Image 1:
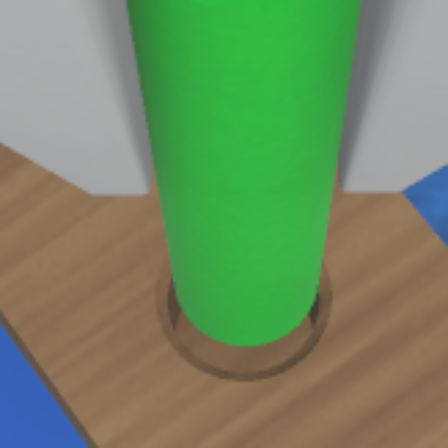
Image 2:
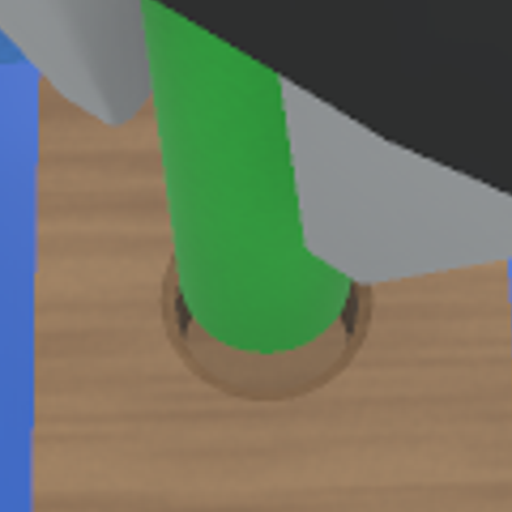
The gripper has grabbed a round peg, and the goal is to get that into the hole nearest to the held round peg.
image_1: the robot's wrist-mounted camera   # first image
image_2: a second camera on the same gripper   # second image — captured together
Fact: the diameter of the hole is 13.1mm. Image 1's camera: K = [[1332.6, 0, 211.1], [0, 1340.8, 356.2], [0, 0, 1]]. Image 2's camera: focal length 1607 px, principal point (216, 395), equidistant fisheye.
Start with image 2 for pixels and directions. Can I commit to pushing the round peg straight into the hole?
Yes. It's lined up and straight, so guide it straight in.
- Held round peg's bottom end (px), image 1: (246, 276)
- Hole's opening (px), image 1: (243, 295)
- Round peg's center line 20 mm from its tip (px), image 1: (245, 177)
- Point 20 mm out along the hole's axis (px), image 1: (242, 206)
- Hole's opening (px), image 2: (266, 298)
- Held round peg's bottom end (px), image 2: (265, 270)
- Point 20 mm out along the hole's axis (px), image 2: (268, 189)
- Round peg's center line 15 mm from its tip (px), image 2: (266, 184)
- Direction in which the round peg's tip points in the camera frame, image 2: [0.03, 0.27, 0.96]
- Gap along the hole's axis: 5 mm
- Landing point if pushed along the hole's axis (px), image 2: (265, 295)
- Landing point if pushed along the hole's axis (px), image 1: (246, 296)
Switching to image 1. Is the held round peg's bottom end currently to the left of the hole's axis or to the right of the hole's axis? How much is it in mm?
0 mm
